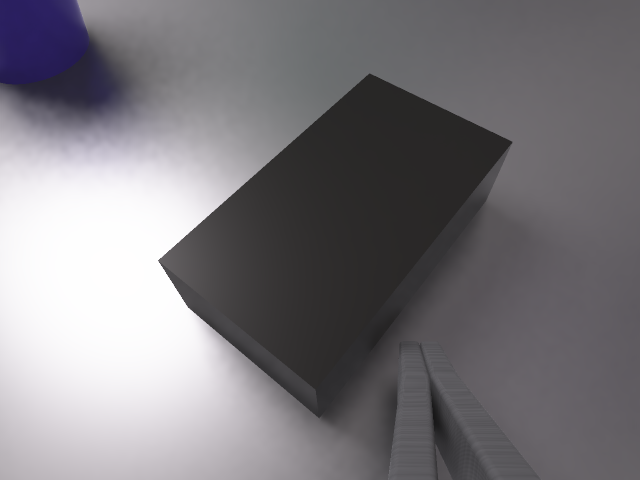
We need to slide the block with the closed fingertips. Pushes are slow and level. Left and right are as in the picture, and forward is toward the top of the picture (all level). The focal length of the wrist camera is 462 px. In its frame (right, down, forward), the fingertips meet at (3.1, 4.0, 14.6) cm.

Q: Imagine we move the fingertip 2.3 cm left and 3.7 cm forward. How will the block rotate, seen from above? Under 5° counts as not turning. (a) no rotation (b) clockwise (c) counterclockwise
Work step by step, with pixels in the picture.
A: The push goes from (417, 366) to (341, 265).
In the picture, it goes mostly up.
The center of mass is at (347, 226).
The push's line passes left of the center of mass.
Pushing up, left of the center of mass, turns it clockwise.
Answer: b
